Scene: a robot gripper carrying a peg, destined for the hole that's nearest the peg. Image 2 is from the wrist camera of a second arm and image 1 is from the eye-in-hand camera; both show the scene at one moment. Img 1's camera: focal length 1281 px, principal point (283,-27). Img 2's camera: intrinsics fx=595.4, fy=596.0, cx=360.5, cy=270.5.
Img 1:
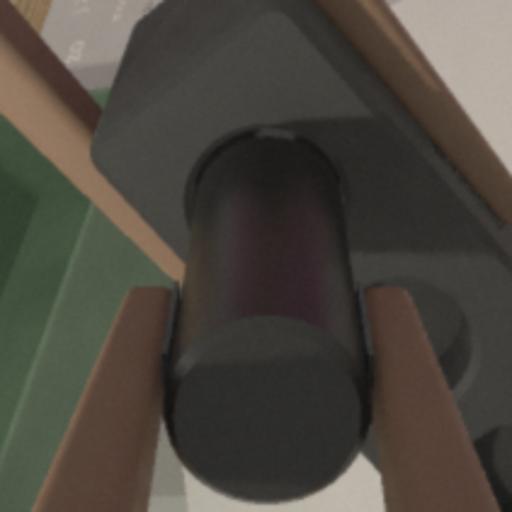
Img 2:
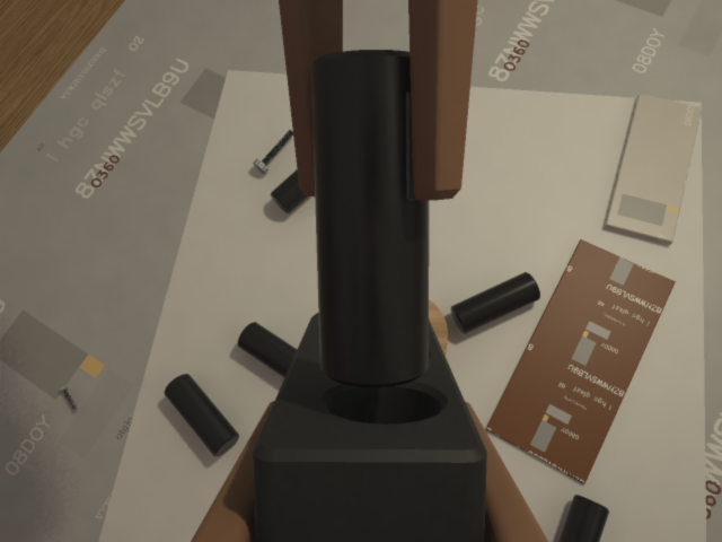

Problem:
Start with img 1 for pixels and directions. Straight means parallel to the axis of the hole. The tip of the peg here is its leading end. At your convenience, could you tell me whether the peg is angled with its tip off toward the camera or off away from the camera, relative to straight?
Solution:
Away

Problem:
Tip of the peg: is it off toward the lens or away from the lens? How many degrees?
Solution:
Away from the lens, 2.0°

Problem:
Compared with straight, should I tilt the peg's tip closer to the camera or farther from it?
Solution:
Closer to the camera.

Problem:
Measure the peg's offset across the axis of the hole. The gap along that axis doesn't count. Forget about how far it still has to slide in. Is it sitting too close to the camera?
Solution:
Yes

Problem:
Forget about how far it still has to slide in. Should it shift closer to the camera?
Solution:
No

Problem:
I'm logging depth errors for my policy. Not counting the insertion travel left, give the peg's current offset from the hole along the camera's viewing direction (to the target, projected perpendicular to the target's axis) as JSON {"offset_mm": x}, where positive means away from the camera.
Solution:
{"offset_mm": -2.7}
